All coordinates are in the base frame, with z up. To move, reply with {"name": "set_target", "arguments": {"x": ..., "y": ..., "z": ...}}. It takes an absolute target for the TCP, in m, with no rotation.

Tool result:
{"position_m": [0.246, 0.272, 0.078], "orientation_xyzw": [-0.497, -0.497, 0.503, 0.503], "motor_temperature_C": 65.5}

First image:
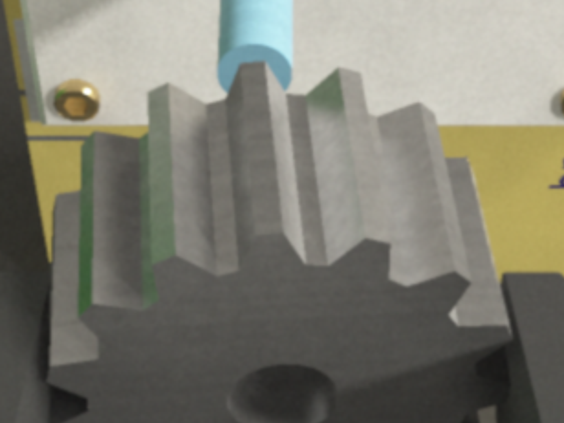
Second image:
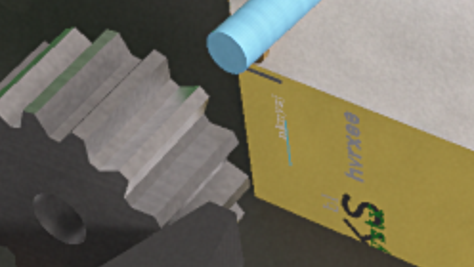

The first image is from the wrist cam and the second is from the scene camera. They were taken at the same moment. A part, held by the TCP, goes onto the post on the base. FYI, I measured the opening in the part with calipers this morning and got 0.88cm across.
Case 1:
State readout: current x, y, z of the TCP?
[0.246, 0.272, 0.078]
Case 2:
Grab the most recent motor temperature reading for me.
65.5 C
